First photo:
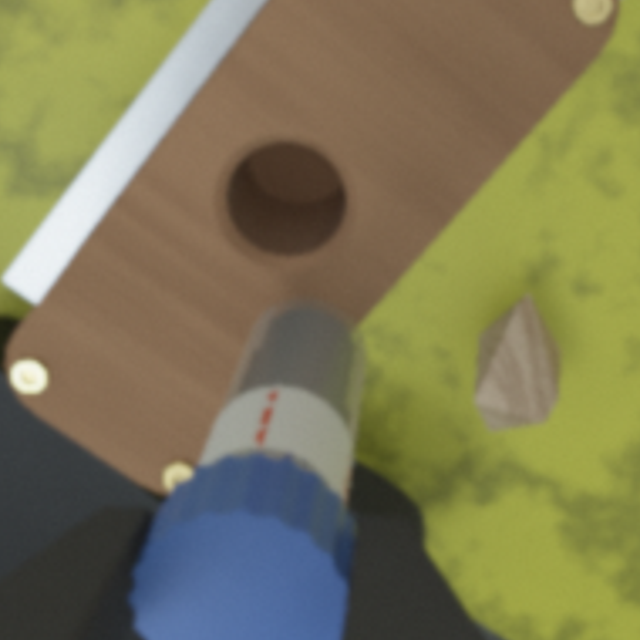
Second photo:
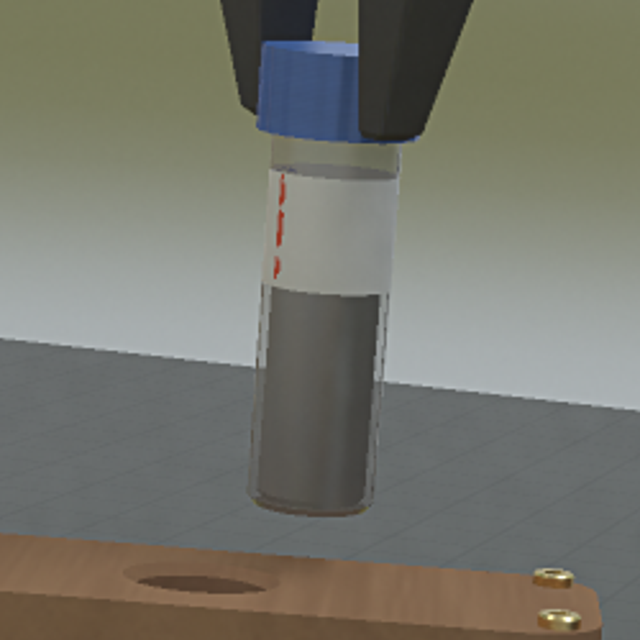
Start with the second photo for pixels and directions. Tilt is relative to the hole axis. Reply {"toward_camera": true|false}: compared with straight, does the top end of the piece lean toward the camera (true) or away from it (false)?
{"toward_camera": true}
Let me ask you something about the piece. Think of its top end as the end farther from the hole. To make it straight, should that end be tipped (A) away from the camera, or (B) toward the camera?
A
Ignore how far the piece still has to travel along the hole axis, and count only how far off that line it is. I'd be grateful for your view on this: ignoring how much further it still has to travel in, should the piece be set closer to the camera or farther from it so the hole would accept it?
closer
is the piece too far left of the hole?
no
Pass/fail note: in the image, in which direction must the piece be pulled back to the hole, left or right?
Left
